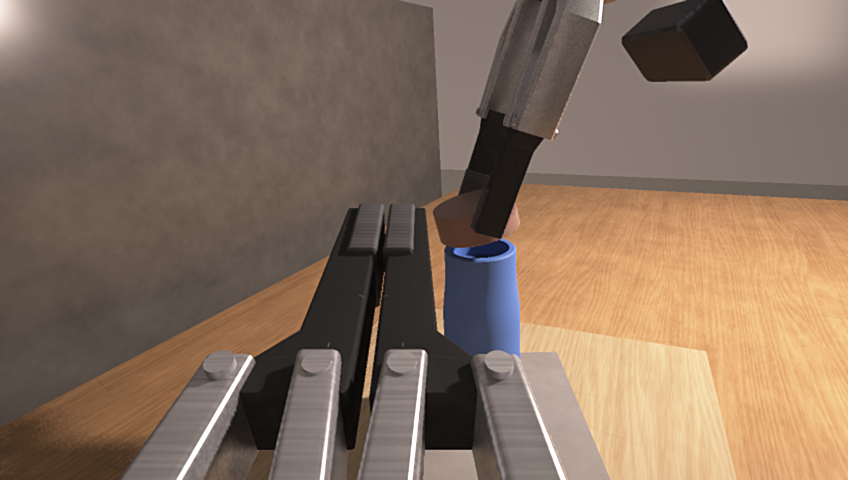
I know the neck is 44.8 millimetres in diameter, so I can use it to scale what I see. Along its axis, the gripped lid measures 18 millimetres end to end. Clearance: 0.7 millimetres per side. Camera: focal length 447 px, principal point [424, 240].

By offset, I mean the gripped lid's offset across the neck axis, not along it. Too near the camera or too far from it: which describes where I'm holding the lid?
Too near the camera.
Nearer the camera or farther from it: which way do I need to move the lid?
Farther from it.
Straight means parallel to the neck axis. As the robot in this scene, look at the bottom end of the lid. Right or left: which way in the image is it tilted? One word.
right
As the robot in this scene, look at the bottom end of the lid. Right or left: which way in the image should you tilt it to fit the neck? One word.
left
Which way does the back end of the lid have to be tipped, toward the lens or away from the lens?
Away from the lens
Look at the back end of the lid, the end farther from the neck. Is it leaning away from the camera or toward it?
Toward it
